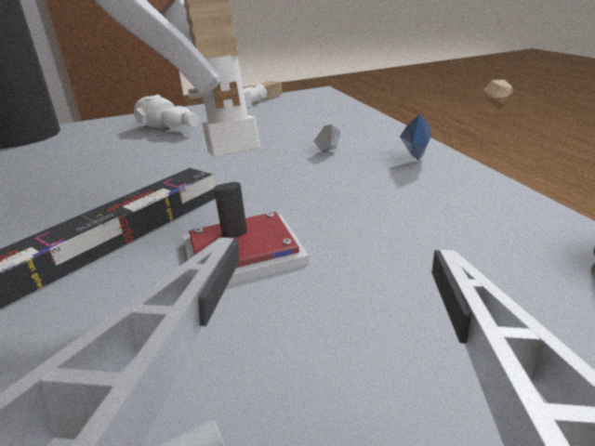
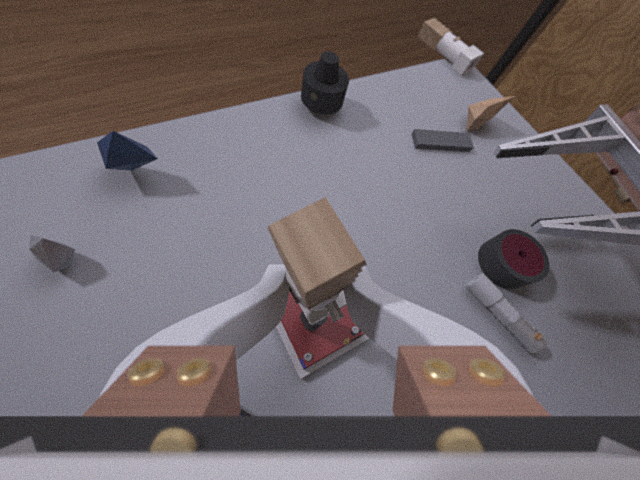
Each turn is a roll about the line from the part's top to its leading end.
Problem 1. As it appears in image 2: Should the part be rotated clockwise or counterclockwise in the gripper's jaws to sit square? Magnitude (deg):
Clockwise, 29°
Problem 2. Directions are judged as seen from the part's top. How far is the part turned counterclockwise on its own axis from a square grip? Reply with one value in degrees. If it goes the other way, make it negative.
+29
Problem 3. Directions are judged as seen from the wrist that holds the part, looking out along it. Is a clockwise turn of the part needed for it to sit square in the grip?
Yes
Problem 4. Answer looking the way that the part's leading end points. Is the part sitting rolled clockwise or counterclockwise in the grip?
Counterclockwise
